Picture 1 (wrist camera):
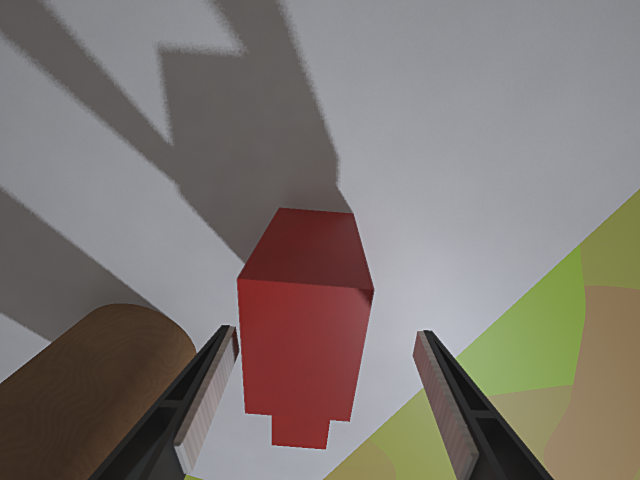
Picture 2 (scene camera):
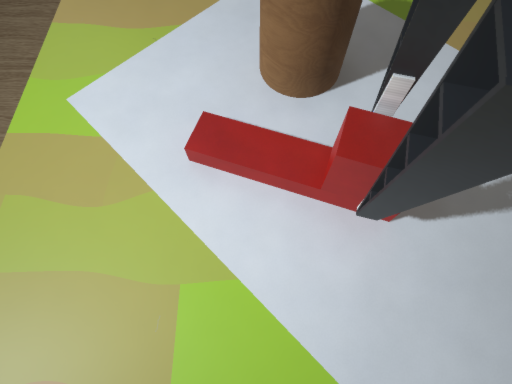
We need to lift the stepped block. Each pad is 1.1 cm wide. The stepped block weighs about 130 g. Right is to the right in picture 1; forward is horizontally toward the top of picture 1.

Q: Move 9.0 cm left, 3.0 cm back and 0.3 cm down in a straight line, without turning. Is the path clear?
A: No.
